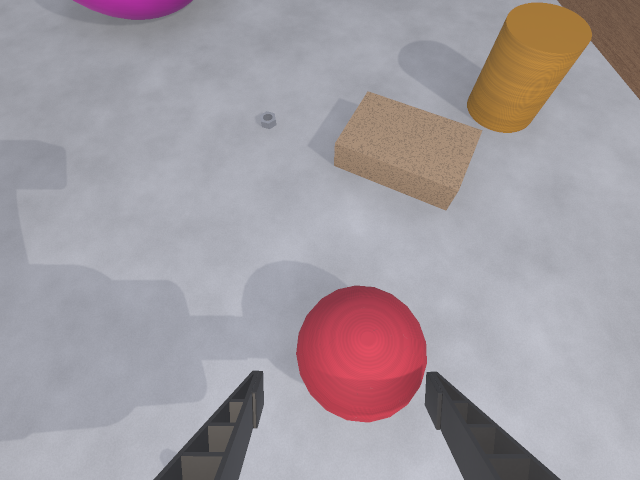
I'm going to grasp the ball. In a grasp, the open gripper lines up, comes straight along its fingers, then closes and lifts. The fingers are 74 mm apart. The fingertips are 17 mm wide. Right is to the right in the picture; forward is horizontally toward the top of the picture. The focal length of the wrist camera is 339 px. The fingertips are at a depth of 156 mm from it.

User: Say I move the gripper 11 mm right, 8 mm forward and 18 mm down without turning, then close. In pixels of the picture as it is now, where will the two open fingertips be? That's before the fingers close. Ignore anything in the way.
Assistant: (291, 372) and (435, 372)

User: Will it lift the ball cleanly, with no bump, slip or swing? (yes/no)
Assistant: yes

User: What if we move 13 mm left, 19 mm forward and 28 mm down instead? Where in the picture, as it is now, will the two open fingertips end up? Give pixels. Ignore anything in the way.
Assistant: (249, 352) and (382, 352)

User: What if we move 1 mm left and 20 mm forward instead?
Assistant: (264, 343) and (417, 344)

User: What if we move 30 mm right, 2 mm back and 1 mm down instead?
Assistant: (329, 391) and (491, 392)

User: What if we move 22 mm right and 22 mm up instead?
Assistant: (310, 384) and (495, 385)
